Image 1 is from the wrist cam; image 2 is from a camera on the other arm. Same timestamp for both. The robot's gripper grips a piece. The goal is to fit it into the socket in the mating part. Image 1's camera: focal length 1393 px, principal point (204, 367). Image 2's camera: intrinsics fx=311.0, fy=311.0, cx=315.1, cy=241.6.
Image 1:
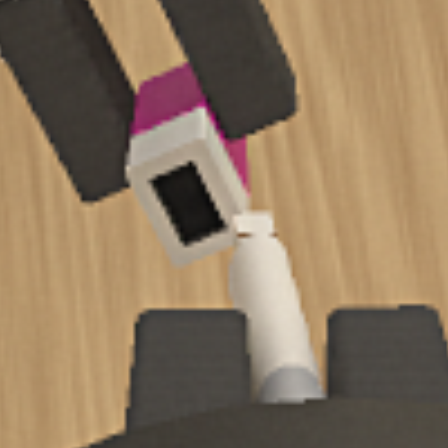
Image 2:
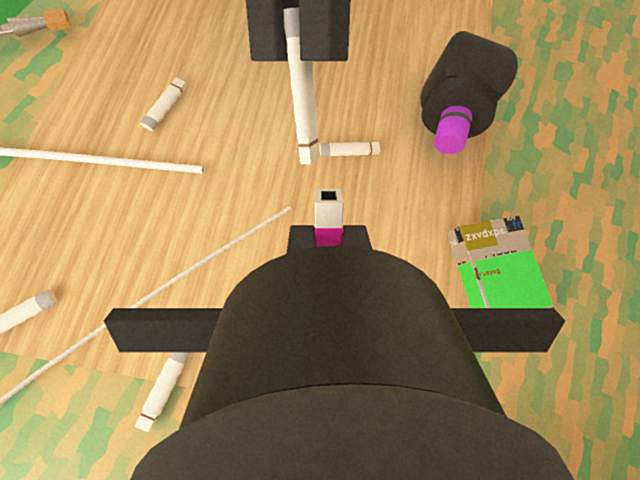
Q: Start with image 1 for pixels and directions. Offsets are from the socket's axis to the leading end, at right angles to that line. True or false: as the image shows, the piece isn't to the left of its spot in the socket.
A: True
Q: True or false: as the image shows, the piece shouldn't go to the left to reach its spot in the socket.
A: False
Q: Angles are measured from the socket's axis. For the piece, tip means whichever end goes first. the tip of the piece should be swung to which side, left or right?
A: right
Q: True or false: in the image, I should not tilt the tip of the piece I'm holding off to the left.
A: True
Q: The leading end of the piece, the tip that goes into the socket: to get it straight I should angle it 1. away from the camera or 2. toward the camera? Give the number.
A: 2
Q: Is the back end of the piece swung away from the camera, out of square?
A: No
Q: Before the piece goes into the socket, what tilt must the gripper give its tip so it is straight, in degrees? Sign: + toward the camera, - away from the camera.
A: +3.0°
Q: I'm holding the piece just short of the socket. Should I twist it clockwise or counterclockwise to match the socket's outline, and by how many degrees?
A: Counterclockwise, 23.8 degrees.
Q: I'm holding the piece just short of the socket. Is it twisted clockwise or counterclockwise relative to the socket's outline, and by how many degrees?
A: Clockwise, 23.8 degrees.
